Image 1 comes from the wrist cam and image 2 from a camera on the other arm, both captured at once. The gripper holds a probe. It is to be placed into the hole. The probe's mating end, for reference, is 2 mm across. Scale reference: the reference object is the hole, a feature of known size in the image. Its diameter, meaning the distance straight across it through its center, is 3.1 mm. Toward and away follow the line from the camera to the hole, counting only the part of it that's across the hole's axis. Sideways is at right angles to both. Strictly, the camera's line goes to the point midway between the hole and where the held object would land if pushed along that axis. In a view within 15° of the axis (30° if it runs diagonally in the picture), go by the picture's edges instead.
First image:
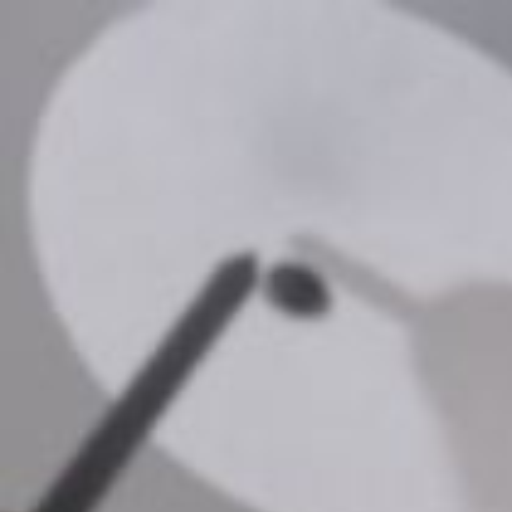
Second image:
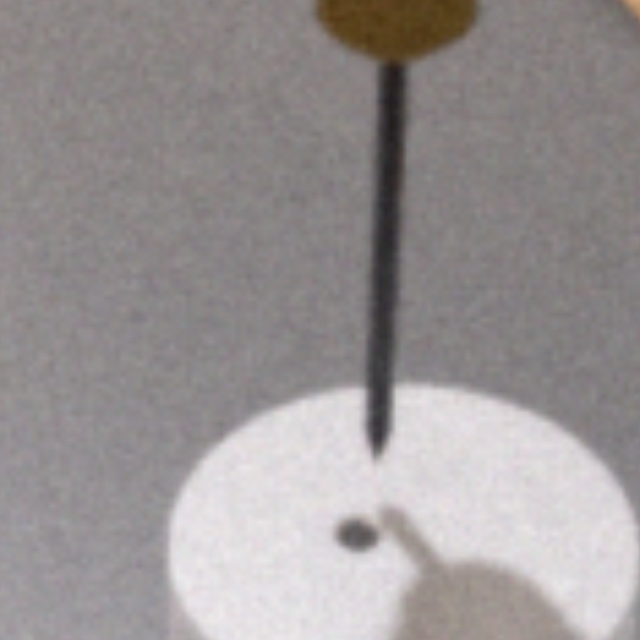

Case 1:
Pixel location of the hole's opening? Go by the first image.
(296, 294)
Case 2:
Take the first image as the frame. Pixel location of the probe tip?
(254, 252)
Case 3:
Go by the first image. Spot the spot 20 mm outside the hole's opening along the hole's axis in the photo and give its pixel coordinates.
(190, 470)
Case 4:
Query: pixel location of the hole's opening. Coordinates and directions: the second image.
(357, 532)
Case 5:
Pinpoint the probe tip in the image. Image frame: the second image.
(376, 462)
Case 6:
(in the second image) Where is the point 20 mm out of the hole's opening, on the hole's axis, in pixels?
(362, 320)
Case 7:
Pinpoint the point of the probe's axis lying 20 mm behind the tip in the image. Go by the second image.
(386, 240)
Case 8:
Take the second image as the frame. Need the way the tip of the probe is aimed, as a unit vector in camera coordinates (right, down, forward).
[0.04, 0.72, 0.69]
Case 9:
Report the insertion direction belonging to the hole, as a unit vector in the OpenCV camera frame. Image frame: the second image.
[0.05, 0.70, 0.72]
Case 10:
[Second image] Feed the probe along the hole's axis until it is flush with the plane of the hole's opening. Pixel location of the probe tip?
(375, 496)
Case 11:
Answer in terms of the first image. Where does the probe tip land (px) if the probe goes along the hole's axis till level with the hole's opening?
(271, 226)
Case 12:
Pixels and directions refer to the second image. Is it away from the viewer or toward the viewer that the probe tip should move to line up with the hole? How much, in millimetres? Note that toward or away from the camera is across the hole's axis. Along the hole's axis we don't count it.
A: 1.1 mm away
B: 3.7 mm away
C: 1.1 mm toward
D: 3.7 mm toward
D
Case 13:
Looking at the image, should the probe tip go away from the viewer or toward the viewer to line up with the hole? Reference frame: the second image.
toward
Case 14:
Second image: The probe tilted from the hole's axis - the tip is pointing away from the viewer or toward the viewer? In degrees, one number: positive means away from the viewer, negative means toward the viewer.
-2
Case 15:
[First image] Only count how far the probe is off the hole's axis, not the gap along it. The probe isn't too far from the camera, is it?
No, it isn't.
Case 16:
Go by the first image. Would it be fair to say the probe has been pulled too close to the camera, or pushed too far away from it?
pulled
